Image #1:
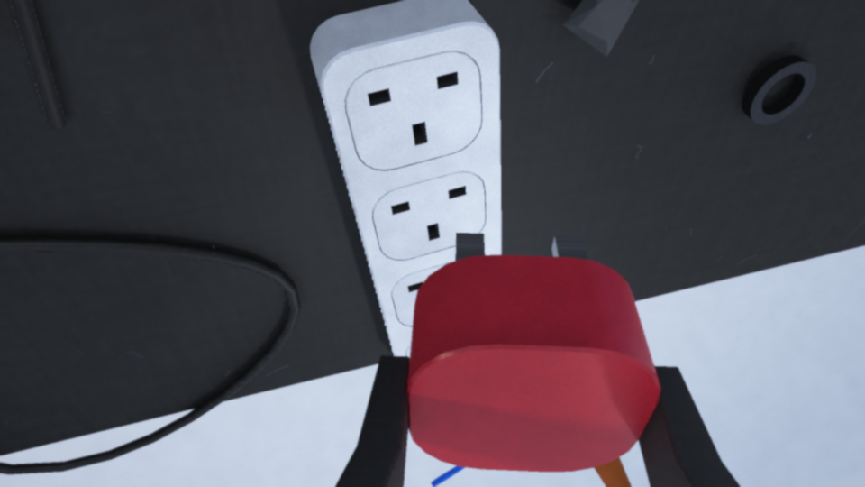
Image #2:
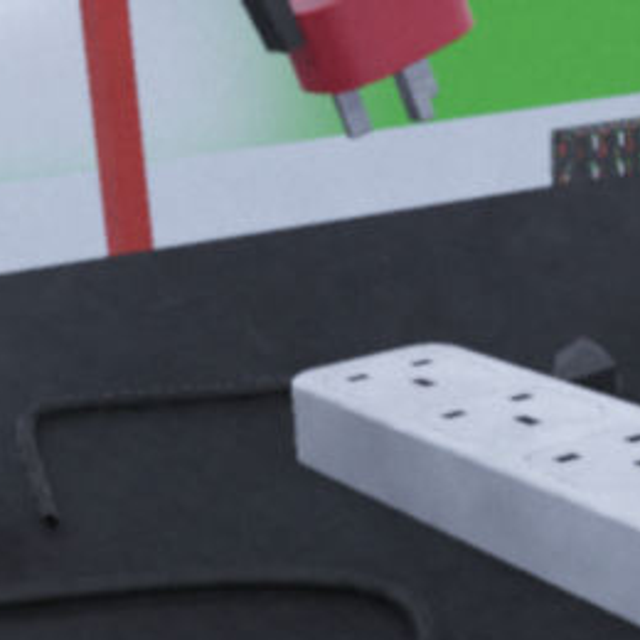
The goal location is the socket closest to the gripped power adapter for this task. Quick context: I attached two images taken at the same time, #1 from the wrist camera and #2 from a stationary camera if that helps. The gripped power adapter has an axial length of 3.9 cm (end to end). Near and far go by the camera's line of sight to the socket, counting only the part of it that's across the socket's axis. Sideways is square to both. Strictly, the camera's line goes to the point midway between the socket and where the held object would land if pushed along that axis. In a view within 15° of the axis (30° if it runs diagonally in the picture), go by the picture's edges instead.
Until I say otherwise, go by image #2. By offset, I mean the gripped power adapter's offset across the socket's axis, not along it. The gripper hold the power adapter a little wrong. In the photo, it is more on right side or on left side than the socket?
Right side
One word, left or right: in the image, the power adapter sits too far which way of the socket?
right
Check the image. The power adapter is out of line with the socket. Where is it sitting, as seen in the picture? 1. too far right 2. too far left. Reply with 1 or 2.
1
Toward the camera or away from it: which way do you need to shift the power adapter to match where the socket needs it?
Toward
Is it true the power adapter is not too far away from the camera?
No
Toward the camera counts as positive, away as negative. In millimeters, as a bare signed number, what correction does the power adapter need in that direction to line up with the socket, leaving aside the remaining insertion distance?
2.3
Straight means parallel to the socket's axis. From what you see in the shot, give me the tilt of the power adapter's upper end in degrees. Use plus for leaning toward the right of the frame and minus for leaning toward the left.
-18.1°
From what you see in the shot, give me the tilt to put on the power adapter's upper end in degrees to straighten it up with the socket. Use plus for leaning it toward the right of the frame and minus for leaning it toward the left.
18.1°
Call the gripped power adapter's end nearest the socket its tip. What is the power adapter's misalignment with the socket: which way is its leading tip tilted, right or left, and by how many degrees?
Right, 18.1 degrees
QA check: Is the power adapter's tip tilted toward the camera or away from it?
The tip is tilted 6.0° away from the camera.
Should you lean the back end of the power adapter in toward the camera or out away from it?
away
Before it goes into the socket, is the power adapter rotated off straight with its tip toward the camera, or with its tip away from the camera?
It's rotated with its tip away from the camera.
